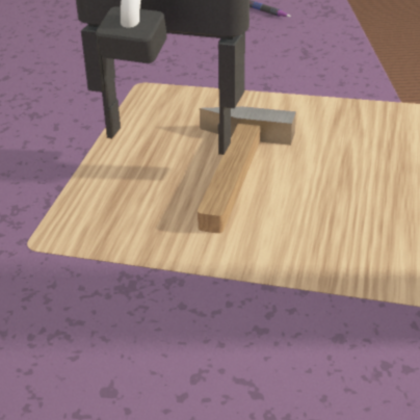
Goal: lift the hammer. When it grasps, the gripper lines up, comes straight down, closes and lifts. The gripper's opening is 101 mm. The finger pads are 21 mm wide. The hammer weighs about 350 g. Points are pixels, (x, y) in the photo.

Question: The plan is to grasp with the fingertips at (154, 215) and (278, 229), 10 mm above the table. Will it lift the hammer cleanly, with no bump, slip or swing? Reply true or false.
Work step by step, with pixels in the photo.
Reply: Way in: clear.
The fingers overlap it by 8 mm from their tips.
Width at the pads: 21 mm
Once gripped, the pads press on it head-on.
Weight: about 350 g
Center of mass: (252, 128), 149 mm horizontally from the middle of where it's gripped
That's more twist than the pads can resist.
Answer: false
